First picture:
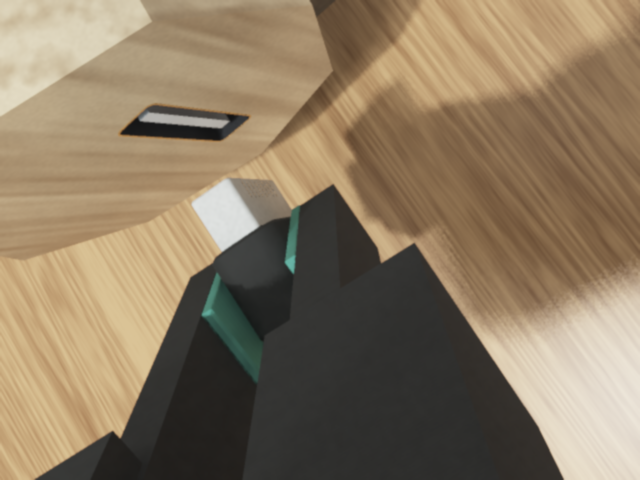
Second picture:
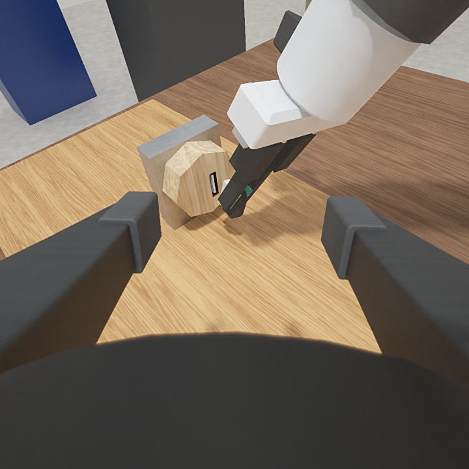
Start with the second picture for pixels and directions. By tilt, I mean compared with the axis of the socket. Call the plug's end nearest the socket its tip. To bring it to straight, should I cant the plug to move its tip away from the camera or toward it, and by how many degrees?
Tip away from the camera, 6°
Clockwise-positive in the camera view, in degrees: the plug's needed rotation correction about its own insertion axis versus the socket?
-14°
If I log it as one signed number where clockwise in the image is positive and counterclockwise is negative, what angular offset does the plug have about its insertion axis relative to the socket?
14°
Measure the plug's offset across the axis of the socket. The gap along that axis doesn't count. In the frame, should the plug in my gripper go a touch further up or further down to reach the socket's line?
down
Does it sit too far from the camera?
Yes.
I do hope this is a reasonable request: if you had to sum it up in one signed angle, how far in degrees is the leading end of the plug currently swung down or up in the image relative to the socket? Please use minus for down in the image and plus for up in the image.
+5°
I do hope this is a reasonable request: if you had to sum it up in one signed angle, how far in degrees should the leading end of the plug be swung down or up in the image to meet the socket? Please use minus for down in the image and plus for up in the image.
-5°
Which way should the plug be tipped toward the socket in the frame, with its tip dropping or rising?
dropping
